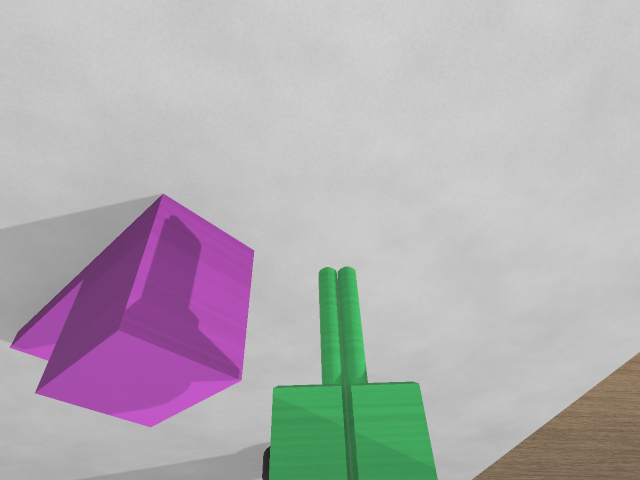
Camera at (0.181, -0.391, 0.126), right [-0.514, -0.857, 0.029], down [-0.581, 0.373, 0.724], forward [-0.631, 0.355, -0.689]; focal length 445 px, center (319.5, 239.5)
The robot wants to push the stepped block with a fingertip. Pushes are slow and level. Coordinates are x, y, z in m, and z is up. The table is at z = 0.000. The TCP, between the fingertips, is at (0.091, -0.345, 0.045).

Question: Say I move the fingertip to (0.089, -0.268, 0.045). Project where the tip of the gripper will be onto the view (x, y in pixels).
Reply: (150, 355)

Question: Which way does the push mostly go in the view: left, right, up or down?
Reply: left

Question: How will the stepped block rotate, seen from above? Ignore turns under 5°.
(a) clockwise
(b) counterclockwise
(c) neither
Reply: c

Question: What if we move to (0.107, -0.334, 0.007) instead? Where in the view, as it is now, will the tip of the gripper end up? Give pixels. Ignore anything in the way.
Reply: (278, 174)

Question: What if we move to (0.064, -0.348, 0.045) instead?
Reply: (385, 318)
